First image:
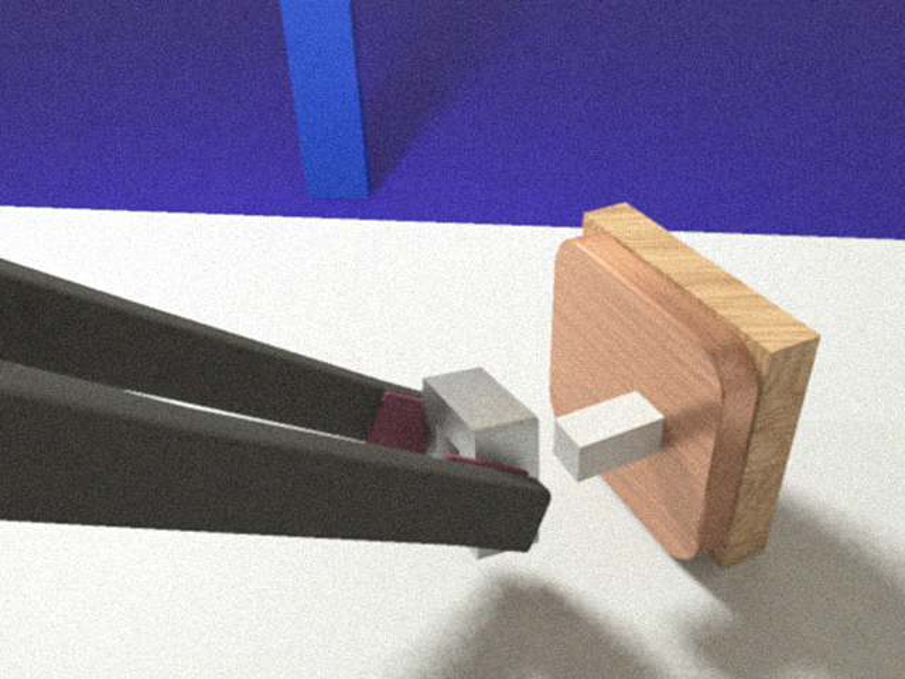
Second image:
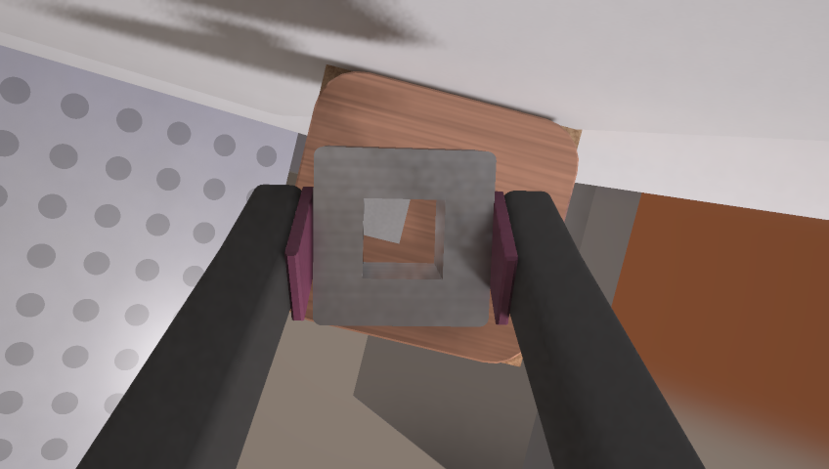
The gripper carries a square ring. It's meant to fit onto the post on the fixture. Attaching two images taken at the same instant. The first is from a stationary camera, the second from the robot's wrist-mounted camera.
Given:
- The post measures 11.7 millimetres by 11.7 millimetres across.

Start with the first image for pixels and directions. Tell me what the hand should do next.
Tilt the square ring's tail end 6 degrees toward the bottom of the picture, pivoting on its leading end. Roll it 13 degrees clockwise, as seen from its tail end. Shift the square ring 4.5 mm toward the bottom of the picture and 2.0 mm toward the viewer. Then push it straight on.
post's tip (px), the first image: (565, 450)
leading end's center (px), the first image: (508, 451)
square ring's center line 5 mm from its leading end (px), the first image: (489, 455)
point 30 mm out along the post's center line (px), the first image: (455, 490)
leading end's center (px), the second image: (399, 227)
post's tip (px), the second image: (380, 213)
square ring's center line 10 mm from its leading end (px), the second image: (402, 234)
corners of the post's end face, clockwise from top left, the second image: (362, 182), (411, 194), (399, 243), (350, 231)
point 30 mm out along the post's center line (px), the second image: (378, 217)
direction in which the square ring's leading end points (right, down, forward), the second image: [-0.07, -0.15, 0.99]
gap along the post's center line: 13.5 mm
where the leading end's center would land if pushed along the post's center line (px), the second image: (398, 224)
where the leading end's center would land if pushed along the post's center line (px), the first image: (556, 434)
